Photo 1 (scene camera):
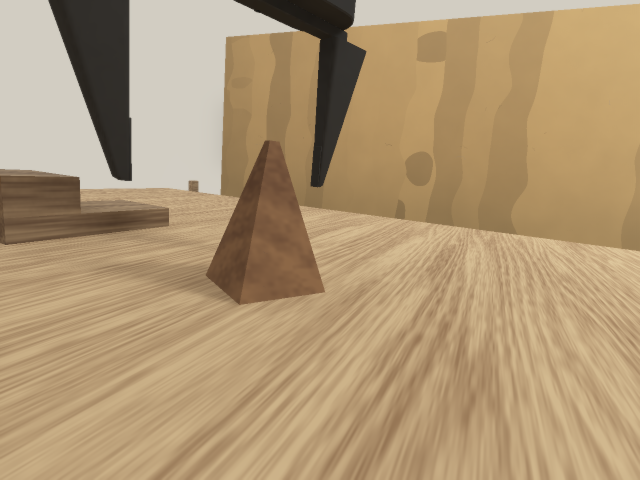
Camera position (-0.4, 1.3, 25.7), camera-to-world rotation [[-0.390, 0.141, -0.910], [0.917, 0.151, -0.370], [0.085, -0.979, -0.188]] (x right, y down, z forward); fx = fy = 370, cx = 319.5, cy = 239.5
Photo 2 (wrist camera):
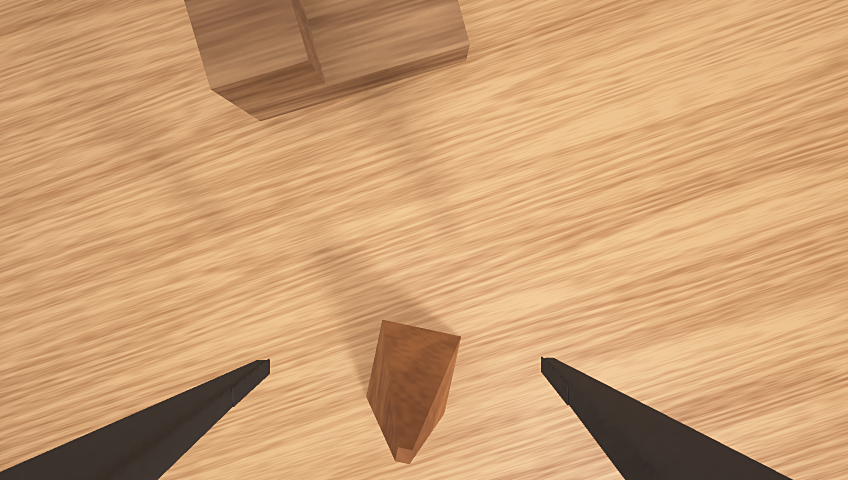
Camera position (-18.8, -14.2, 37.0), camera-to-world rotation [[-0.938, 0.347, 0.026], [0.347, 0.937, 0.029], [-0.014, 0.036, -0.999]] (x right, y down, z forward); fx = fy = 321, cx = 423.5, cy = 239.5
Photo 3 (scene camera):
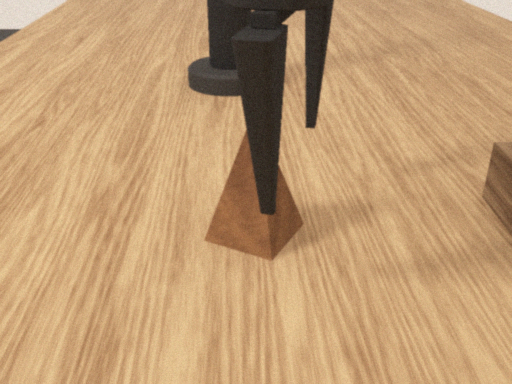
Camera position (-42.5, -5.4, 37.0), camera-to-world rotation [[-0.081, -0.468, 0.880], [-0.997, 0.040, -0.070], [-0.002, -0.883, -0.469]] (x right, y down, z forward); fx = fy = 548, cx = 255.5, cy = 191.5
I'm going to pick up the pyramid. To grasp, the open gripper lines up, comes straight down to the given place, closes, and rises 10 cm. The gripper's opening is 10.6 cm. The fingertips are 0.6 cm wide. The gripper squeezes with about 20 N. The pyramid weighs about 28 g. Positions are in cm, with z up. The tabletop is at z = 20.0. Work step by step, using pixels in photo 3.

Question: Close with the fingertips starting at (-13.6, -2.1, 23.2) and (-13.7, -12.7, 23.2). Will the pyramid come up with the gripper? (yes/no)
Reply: Open fingertips: (159, 172) and (340, 166)
Their height above the table: 3.2 cm
Way in: clear.
The fingers overlap it by 0.5 cm from their tips.
They meet a corner or a slope.
That's too steep for friction to hold.
Answer: no
